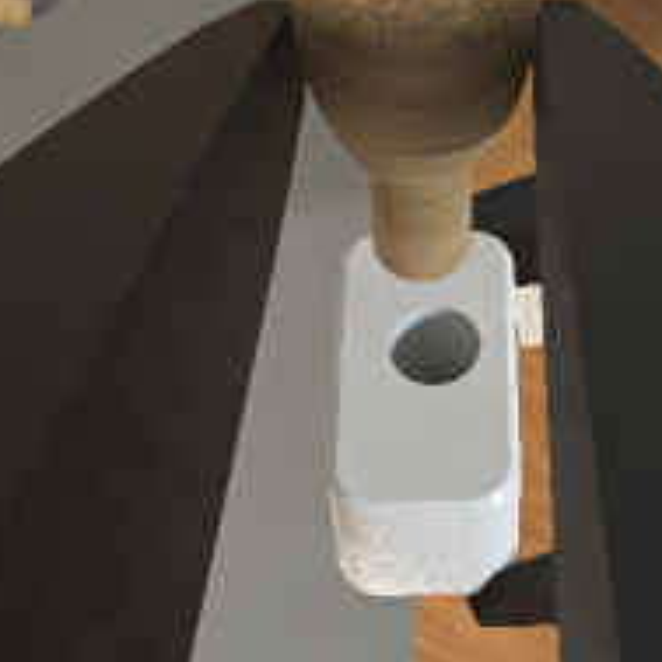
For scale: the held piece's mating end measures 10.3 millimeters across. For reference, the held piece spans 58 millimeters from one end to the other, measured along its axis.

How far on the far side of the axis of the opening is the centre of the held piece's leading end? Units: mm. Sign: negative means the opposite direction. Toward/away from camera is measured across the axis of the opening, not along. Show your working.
Tip at [422, 243], opening at [434, 344]
Gap along the axis ≈ 28.4 mm
Pushed straight in, it lands at [428, 388]
Its miss has a component of 43.5 px closer to the camera
Scale that way ≈ 7.36 px/mm
Offset = 43.5 / 7.36 = 5.9 mm
Final answer: -5.9
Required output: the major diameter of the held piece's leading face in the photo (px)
92
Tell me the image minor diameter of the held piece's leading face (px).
76
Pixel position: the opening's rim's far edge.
[432, 305]
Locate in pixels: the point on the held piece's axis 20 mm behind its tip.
[419, 122]
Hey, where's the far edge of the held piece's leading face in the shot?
[420, 205]
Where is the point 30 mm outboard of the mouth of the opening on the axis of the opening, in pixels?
[428, 188]
